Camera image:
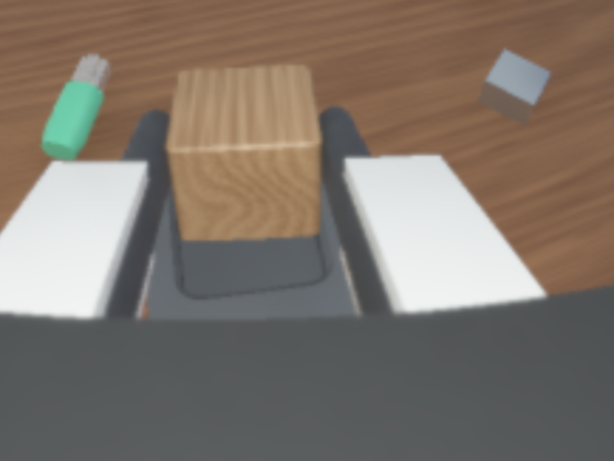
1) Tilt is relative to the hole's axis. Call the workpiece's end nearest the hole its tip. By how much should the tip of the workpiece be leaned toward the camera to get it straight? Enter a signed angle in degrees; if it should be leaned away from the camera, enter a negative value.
-17.4°
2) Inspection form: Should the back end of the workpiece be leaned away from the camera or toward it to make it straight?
The back end should be leaned 17.4° toward the camera.
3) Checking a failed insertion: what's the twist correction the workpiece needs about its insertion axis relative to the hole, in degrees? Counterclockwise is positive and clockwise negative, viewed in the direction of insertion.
6.8°
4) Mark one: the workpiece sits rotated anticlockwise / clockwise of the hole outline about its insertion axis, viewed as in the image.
clockwise
